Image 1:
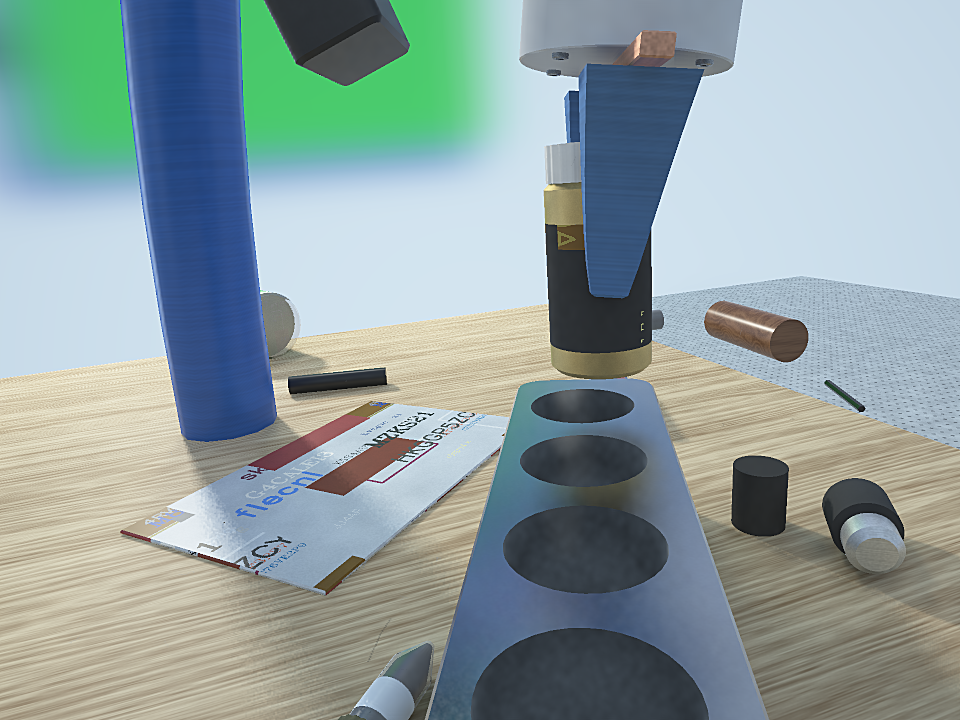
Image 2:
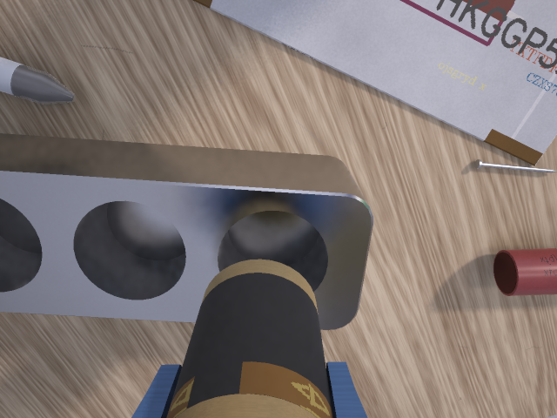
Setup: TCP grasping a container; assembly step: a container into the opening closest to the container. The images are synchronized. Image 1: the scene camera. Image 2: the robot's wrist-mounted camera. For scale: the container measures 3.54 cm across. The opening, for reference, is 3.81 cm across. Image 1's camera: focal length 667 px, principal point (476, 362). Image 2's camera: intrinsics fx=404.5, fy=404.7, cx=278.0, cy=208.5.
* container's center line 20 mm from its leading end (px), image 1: (599, 311)

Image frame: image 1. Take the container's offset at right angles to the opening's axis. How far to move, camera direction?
3 mm away from the camera.

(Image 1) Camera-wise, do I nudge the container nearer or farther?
farther
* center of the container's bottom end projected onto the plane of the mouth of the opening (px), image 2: (261, 279)
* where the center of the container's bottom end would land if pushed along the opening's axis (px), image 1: (601, 407)
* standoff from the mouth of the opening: 16 mm
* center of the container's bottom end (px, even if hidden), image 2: (259, 305)
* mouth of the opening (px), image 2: (272, 261)
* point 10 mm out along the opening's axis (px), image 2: (272, 277)

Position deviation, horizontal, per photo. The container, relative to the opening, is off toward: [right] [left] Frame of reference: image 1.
Right

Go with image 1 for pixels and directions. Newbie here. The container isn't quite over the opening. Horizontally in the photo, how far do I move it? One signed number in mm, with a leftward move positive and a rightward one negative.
+7 mm
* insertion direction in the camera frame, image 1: [0.07, 0.96, 0.26]
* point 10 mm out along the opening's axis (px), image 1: (581, 379)
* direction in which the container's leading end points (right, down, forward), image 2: [0.00, -0.37, 0.93]
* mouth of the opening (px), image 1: (581, 404)
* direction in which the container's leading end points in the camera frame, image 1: [0.07, 0.96, 0.27]
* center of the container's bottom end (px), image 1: (601, 366)

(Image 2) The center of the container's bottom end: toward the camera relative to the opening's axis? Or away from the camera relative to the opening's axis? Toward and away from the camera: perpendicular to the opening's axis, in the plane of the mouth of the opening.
away

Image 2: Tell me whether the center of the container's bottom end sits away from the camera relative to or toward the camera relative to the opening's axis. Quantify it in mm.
away, 7 mm
